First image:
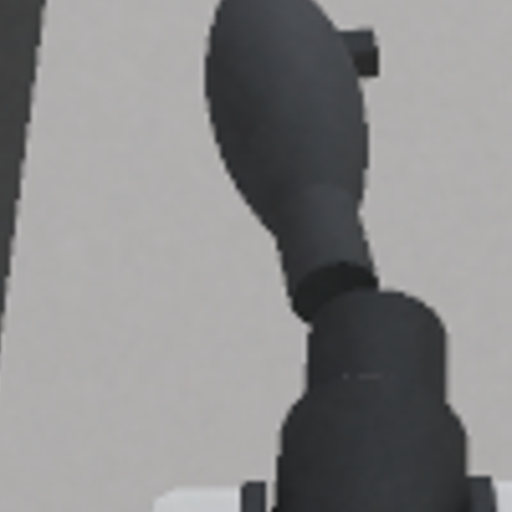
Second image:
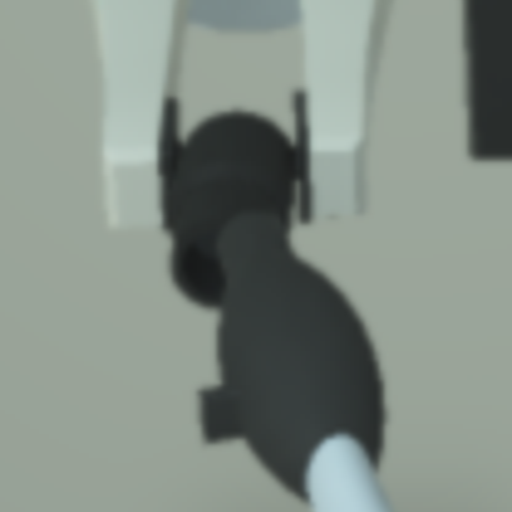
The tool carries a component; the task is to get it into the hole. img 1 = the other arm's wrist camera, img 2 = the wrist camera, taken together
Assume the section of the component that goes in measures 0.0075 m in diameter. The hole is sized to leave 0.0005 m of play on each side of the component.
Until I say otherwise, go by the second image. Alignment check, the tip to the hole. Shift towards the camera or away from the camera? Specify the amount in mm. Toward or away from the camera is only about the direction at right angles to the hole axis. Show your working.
The second image: tip at (251, 241), hole at (221, 265)
The first image: tip at (335, 295), hole at (378, 340)
Let g be the gap along the axis, d the offset away from the second image's camera, and s the offset to the right in the second image
s ≈ 2.8 mm
In the second image it looks -2.9 mm out along the axis: 0.53 g + 0.85 d - 0.01 s = -2.9
In the first image it looks 3.2 mm out along the axis: 0.73 g - 0.66 d - 0.15 s = 3.2
Solving: g = 1.2 mm, d = -4.1 mm
So: 4.1 mm away

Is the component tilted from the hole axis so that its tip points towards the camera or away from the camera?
Away

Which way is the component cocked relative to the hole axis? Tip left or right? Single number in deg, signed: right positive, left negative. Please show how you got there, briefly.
Tip at (251, 241)
30 mm back along its center line: (311, 404)
If it were straight, that would be at (227, 417)
The difference has a component of 81.6 px right
At about 11.17 px/mm, that's 81.6 / 11.17 = 7.3 mm
Its tail end leans asin(7.3 / 30) = 14° that way, so its tip points left
So: -14

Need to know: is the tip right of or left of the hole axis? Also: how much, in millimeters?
2.8 mm right
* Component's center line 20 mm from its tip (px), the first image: (292, 129)
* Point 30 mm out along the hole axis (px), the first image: (387, 94)
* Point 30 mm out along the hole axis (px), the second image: (192, 443)
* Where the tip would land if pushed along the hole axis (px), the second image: (252, 235)
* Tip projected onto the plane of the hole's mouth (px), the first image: (334, 307)

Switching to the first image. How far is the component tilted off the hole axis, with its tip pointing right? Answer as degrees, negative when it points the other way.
+14

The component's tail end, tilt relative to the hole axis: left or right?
Left
